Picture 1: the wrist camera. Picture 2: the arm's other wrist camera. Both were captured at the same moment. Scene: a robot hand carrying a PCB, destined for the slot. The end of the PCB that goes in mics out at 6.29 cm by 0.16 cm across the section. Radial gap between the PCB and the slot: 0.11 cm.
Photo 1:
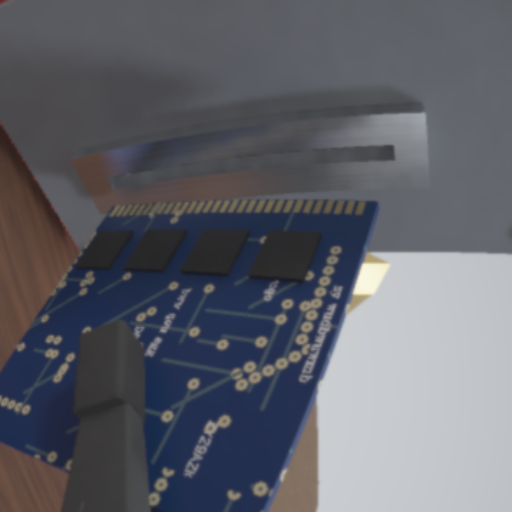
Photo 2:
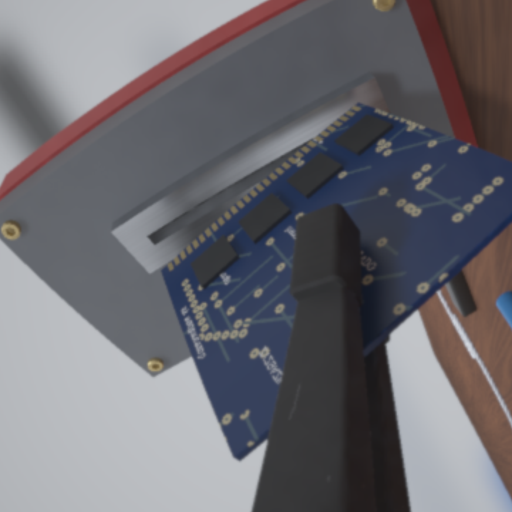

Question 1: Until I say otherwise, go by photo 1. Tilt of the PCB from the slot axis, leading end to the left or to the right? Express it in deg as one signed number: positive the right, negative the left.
+9.2

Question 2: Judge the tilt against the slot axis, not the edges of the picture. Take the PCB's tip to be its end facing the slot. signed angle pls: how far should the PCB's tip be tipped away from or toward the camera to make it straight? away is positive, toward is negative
+9.8°

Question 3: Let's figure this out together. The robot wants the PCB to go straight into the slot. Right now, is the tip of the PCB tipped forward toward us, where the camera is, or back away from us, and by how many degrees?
Forward toward us, 9.8 degrees.

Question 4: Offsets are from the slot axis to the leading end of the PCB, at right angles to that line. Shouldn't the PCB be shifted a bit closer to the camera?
Yes

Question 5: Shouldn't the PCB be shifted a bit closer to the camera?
Yes

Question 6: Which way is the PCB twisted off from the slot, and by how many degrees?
Counterclockwise, 5.2°

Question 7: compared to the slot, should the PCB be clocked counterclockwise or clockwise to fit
clockwise
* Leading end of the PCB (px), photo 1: (227, 202)
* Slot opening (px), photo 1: (240, 164)
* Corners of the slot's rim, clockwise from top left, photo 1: (106, 177), (393, 144), (395, 160), (112, 189)
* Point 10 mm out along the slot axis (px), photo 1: (233, 190)
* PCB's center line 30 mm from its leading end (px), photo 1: (163, 315)
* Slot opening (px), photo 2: (253, 178)
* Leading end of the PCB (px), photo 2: (260, 185)
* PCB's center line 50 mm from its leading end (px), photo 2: (362, 282)
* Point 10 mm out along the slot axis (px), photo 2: (259, 198)
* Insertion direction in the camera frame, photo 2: [-0.28, -0.61, 0.74]
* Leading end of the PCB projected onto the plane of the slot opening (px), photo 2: (254, 167)
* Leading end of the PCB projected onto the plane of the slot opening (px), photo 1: (235, 175)
